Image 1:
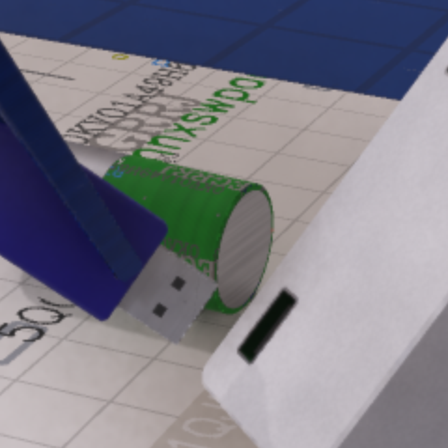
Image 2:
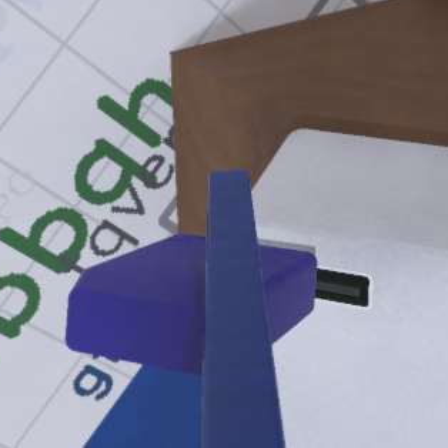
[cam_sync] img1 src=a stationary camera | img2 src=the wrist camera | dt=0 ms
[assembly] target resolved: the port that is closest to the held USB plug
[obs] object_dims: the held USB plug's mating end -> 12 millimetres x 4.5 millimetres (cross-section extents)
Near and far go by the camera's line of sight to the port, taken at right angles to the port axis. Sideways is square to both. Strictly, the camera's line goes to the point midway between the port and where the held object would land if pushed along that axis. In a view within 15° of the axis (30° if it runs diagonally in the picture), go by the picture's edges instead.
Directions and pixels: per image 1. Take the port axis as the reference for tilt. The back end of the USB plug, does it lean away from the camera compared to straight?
Yes

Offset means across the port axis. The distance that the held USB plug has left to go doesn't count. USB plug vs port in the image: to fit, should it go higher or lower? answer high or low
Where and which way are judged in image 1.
high

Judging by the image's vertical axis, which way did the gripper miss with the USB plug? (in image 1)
Down

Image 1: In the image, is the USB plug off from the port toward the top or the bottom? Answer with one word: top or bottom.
bottom

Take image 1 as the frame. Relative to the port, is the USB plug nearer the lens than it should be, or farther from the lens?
Farther
